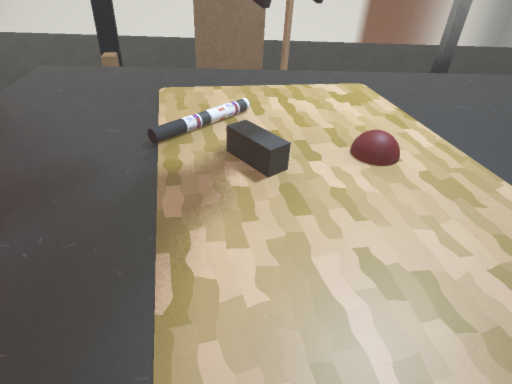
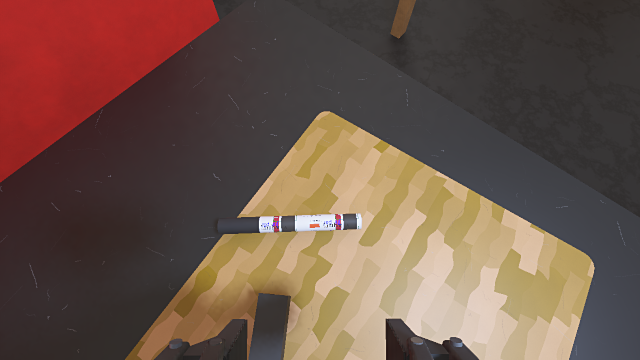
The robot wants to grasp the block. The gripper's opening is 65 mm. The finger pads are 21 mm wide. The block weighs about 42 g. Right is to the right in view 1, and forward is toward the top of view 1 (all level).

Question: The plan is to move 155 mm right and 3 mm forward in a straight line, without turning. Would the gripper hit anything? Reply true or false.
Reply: false
